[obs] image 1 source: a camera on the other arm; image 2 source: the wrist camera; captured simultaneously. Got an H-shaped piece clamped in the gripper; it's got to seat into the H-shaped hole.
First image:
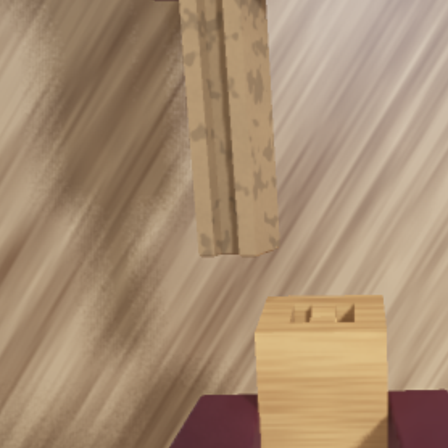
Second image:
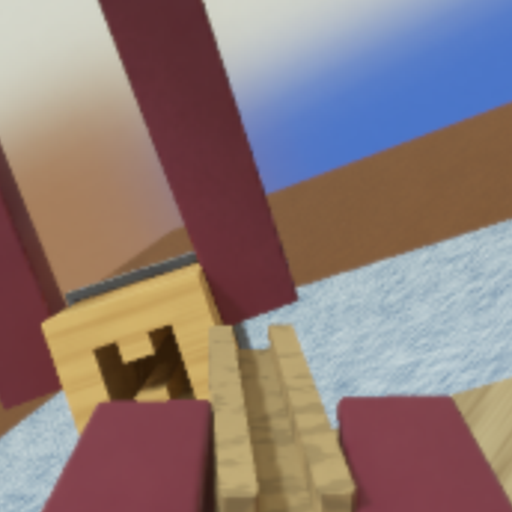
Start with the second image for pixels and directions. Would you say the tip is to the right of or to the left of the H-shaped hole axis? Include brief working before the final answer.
Tip at (250, 366), H-shaped hole at (144, 375)
Gap along the axis ≈ 9.1 mm
Pushed straight in, it lands at (251, 356)
Its miss has a component of 107.0 px to the right
Scale that way ≈ 8.77 px/mm
Offset = 107.0 / 8.77 = 12.2 mm
Answer: Right

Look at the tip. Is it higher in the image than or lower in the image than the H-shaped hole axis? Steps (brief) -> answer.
Tip at (250, 366), H-shaped hole at (144, 375)
Gap along the axis ≈ 9.1 mm
Pushed straight in, it lands at (251, 356)
Its miss has a component of 18.1 px toward the top of the picture
Scale that way ≈ 8.66 px/mm
Offset = 18.1 / 8.66 = 2.1 mm
Answer: Higher

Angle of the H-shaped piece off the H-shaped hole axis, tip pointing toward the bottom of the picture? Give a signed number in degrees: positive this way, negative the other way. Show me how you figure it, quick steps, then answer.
Tip at (250, 366)
50 mm back along its center line: (276, 494)
If it were straight, that would be at (242, 441)
The difference has a component of 54.3 px toward the bottom of the picture
At about 12.85 px/mm, that's 54.3 / 12.85 = 4.2 mm
Its tail end leans asin(4.2 / 50) = 5° that way, so its tip points toward the top of the picture
Answer: -5

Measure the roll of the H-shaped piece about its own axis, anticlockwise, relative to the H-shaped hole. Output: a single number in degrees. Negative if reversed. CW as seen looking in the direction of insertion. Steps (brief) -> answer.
Across its tip, its midline runs from (208, 367) to (292, 364)
Matched to the H-shaped hole, that would run from (210, 379) to (290, 352)
So it's rolled about 17° clockwise
Answer: -17
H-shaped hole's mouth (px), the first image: (323, 312)
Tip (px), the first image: (240, 252)
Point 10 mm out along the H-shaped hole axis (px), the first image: (321, 248)
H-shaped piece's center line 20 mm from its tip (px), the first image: (231, 115)
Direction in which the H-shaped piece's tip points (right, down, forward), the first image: [0.04, 0.98, 0.21]
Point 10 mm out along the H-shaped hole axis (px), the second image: (137, 386)
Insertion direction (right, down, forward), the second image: [-0.04, -0.06, 1.00]
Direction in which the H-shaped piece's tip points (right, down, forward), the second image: [-0.09, -0.14, 0.99]
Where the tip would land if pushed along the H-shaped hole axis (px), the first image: (243, 310)

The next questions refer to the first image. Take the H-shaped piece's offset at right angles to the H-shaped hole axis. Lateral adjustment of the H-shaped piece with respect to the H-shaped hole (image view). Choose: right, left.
Right

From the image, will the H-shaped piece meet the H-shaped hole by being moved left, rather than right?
No
